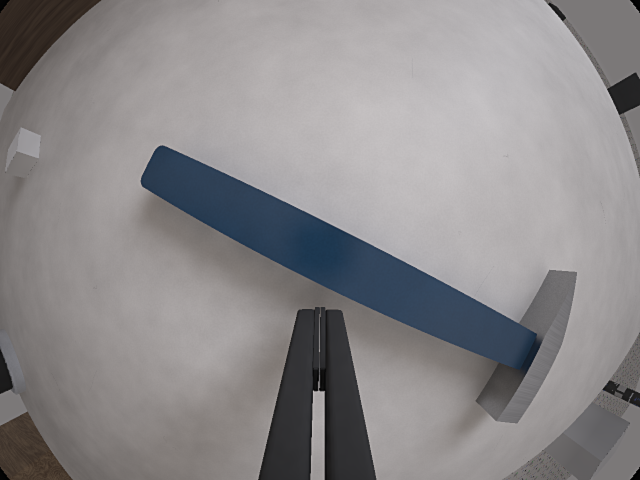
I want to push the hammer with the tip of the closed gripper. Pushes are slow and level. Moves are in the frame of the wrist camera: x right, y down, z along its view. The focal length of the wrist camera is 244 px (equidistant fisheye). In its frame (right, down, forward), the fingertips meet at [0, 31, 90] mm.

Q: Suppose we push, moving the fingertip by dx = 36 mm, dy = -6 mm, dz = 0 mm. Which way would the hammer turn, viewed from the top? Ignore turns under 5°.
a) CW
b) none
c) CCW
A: a

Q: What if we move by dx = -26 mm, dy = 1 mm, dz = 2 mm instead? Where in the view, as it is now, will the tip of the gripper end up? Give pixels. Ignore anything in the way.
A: [254, 318]

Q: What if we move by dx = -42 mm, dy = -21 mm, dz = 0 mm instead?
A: [212, 266]
